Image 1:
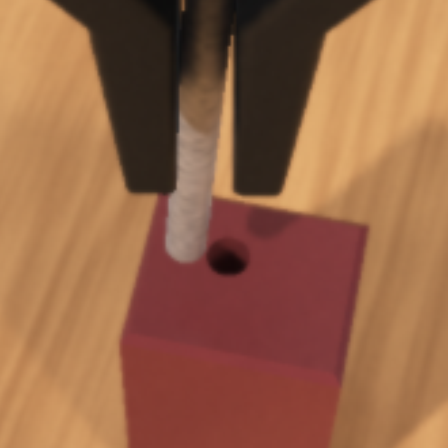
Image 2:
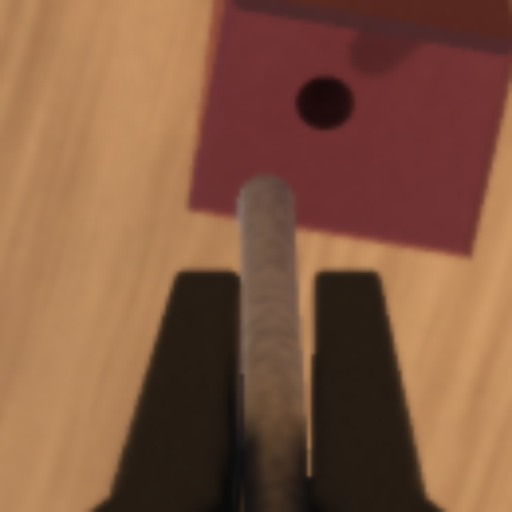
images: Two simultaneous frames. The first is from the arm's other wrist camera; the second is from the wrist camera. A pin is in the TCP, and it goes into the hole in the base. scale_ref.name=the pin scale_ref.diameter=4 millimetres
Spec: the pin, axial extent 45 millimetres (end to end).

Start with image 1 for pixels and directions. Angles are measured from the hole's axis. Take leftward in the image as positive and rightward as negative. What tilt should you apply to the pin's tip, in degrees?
-3°
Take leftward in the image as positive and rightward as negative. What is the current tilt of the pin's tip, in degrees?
3°
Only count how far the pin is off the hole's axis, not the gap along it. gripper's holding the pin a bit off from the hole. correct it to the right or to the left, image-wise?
to the right
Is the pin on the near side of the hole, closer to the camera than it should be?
Yes
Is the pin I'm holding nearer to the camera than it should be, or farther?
It's nearer than it should be.
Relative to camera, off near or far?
Near
